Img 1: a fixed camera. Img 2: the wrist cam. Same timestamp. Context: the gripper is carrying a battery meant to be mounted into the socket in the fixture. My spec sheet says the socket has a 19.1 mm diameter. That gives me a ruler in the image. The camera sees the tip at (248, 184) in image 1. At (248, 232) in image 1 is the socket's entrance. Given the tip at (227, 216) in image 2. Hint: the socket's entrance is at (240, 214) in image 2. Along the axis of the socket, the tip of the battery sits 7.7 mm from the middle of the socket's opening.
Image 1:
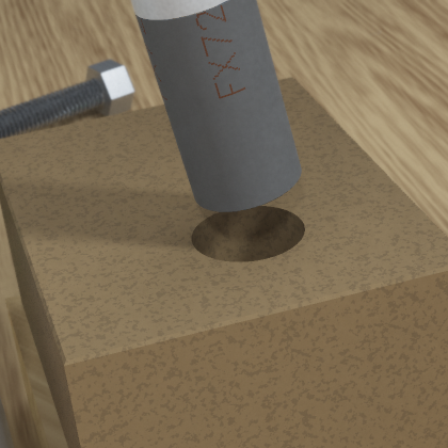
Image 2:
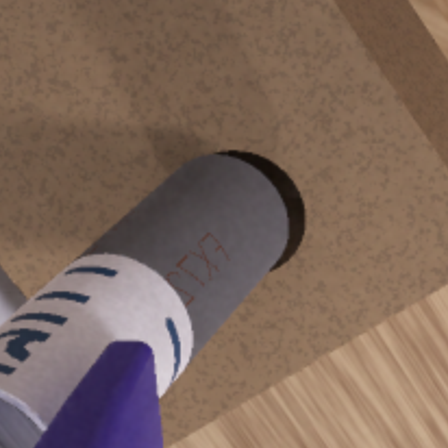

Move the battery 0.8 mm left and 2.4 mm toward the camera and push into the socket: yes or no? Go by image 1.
No. Tilt the battery's rear end 9.6° right, pivoting on its tip. Then make that move, and slide it straight in.
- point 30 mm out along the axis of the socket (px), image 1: (230, 63)
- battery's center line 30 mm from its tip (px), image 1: (198, 15)
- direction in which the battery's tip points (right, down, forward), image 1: [0.26, 0.81, 0.53]
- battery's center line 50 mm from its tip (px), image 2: (55, 390)
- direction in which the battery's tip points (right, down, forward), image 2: [0.24, -0.50, 0.84]
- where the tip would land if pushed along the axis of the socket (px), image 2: (239, 197)
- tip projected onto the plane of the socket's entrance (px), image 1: (252, 225)
